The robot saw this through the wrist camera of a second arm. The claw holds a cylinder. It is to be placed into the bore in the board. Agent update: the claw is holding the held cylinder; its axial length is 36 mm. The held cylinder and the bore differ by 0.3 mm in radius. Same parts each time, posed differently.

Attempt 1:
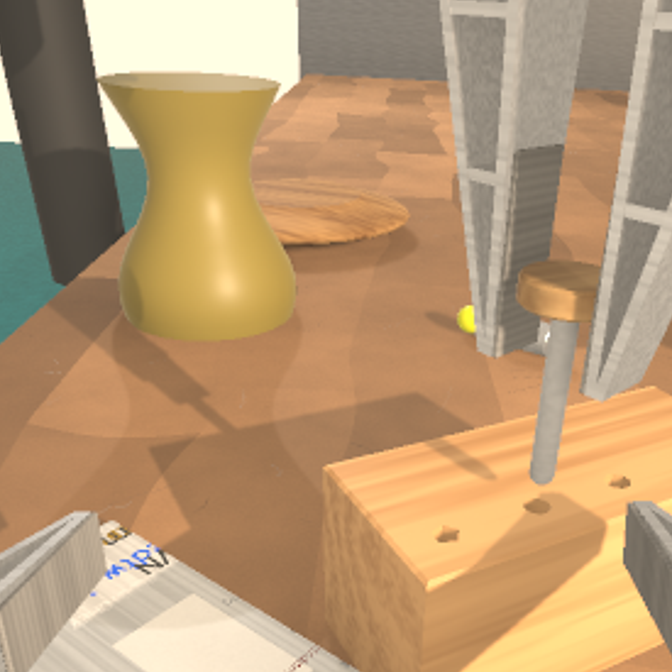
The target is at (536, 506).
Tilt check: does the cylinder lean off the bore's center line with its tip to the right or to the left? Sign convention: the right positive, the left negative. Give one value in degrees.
0.0
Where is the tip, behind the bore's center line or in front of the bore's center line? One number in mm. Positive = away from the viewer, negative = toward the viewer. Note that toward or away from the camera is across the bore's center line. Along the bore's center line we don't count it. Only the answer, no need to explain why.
0
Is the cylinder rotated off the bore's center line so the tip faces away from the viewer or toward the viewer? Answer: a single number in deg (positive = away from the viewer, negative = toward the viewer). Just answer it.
0.0
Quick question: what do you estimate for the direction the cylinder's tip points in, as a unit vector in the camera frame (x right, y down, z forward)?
[-0.05, 0.86, 0.51]

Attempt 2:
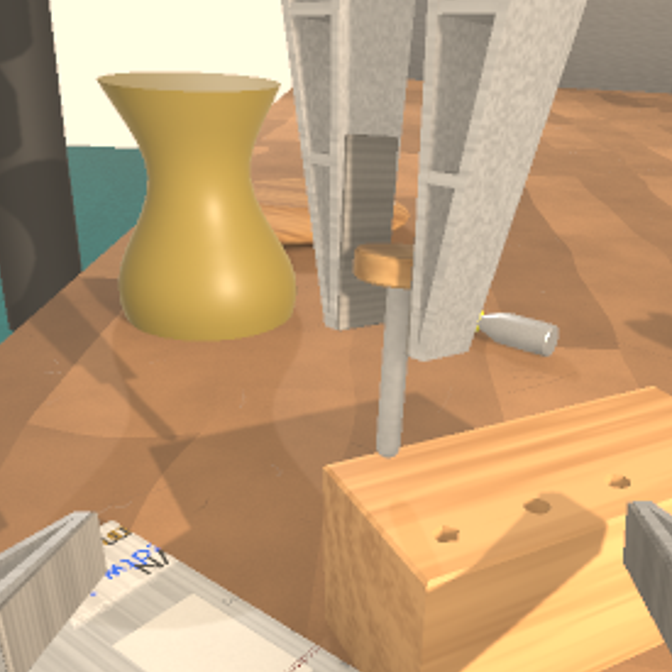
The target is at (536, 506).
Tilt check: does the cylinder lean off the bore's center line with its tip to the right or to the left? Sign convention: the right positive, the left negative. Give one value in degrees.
-1.5
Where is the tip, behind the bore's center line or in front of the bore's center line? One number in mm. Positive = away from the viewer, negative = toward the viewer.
+6
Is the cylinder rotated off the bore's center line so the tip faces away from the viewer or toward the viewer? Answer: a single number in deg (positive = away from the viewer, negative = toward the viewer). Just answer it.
-7.0
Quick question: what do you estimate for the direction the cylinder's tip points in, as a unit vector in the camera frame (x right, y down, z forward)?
[-0.09, 0.91, 0.41]

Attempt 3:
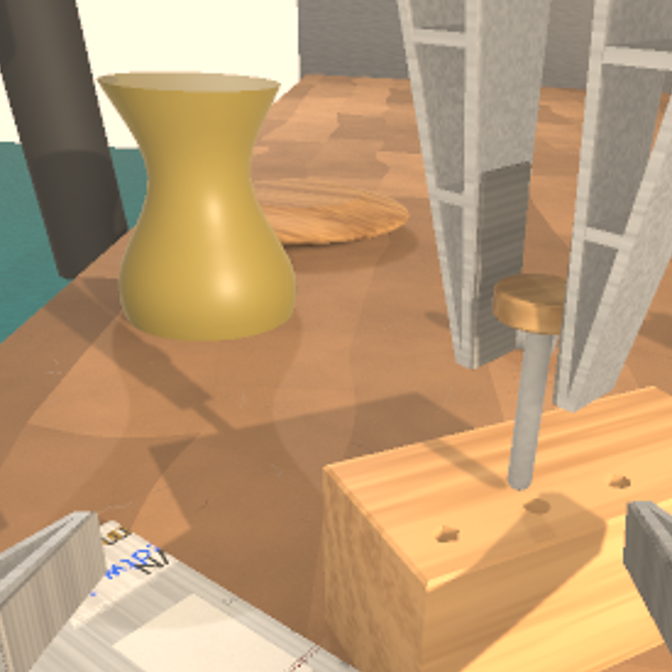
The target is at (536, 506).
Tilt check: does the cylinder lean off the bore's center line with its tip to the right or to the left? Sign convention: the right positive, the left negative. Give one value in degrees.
0.0
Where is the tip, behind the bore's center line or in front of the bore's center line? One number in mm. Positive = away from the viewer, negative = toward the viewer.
+2
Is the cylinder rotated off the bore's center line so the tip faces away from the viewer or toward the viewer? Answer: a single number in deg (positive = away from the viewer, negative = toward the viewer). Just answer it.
0.0
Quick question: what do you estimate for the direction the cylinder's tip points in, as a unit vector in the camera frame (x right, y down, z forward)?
[-0.05, 0.86, 0.51]

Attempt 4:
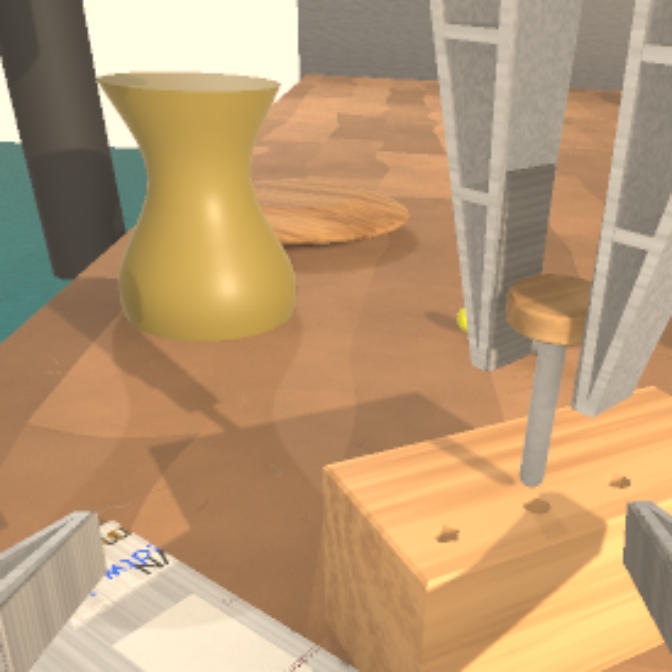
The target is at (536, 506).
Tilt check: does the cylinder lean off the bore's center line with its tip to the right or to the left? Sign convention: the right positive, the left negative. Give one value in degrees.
-0.6
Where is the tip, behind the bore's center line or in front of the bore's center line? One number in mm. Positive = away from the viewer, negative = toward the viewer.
+4
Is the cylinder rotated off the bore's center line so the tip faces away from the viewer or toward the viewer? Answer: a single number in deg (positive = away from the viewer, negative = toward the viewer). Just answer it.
+6.0
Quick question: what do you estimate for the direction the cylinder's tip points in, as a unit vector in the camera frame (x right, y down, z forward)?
[-0.04, 0.80, 0.60]

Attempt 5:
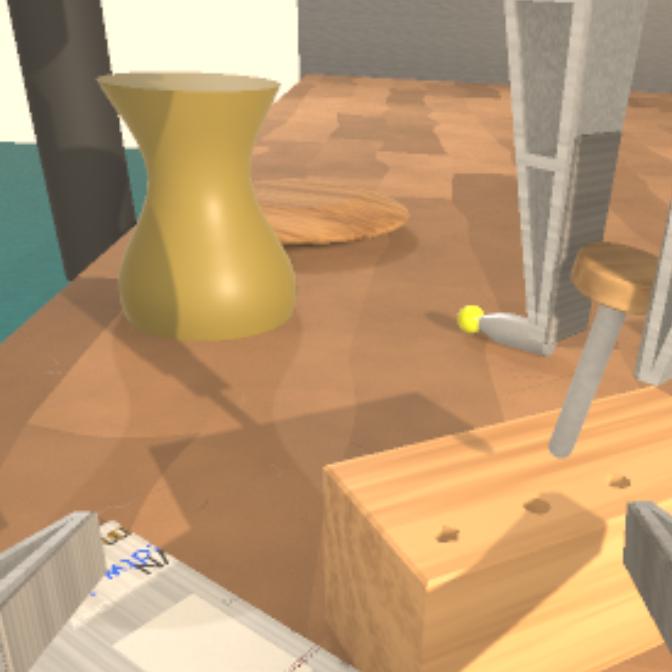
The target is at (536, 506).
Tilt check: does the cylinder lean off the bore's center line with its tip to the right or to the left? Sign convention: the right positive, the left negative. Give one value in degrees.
-9.4
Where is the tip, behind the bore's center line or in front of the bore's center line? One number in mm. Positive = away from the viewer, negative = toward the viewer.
+6
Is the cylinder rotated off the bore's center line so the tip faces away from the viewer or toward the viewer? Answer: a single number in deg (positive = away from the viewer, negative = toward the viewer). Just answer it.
+4.7
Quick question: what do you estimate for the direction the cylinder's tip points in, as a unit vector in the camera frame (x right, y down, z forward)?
[-0.19, 0.78, 0.60]

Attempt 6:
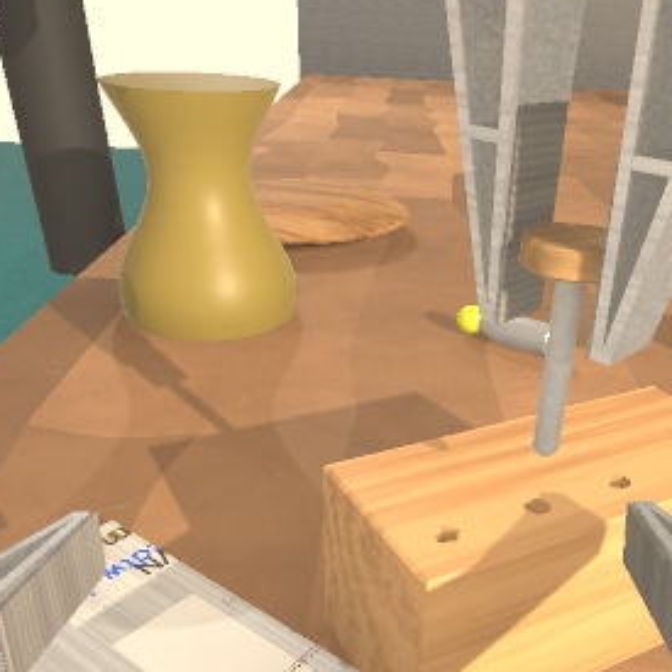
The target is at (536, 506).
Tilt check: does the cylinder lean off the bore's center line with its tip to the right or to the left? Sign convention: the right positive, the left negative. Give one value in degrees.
+0.1
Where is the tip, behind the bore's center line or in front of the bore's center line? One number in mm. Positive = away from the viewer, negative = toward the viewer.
0
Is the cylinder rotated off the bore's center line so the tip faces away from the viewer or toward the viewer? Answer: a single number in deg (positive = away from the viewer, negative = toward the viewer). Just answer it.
+0.2
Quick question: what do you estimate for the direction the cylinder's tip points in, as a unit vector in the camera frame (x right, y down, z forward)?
[-0.05, 0.86, 0.51]

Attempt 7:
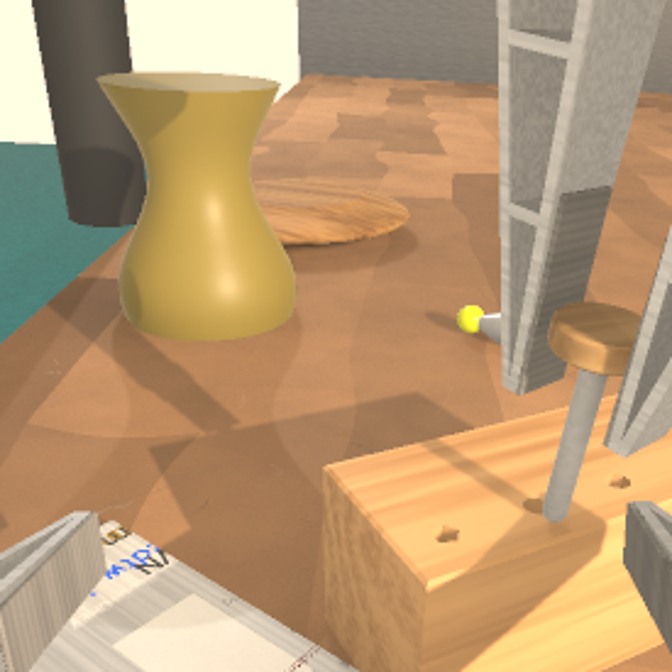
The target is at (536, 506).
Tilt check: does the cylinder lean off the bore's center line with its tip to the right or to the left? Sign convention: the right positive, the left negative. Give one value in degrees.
-4.8
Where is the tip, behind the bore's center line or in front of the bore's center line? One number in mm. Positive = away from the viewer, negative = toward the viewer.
-4
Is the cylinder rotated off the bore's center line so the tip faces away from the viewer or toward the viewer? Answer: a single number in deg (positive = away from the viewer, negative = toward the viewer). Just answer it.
+2.9
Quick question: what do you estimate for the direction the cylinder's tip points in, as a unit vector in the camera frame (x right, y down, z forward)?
[-0.12, 0.82, 0.57]

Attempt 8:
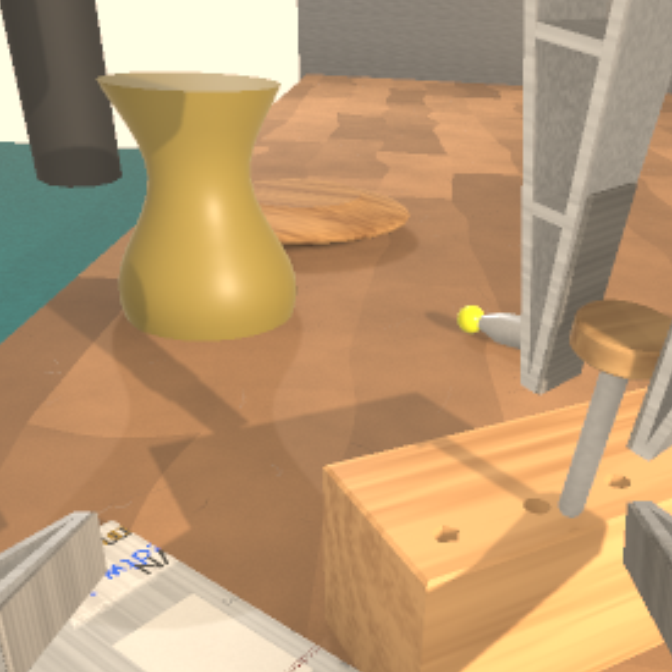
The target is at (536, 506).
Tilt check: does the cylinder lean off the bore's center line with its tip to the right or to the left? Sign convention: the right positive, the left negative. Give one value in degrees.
-6.0
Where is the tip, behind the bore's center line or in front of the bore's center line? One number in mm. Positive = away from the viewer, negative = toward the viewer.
-2
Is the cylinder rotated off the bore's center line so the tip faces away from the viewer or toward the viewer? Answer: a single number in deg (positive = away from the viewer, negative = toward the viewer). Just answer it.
+6.2
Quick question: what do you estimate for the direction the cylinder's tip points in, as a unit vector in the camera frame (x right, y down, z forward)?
[-0.12, 0.78, 0.61]
